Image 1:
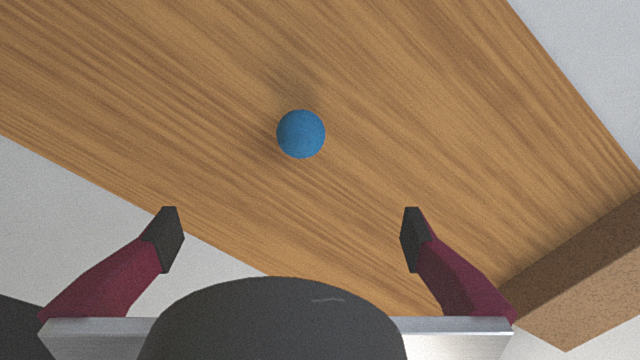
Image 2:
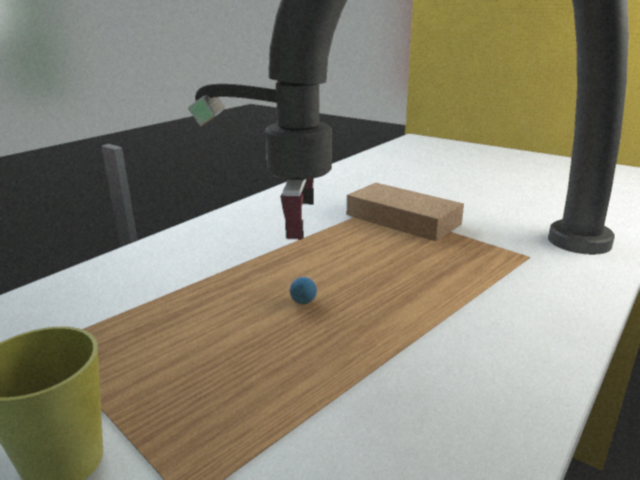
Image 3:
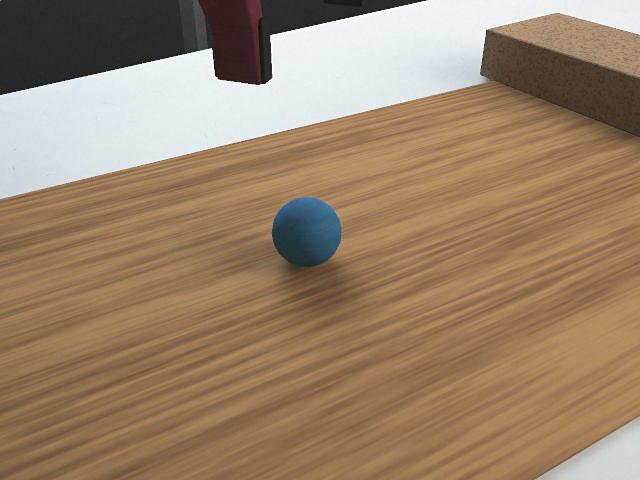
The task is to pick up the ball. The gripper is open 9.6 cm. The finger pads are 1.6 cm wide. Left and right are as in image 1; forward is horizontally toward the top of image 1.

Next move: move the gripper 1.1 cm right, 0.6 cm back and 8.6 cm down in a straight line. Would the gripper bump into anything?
No
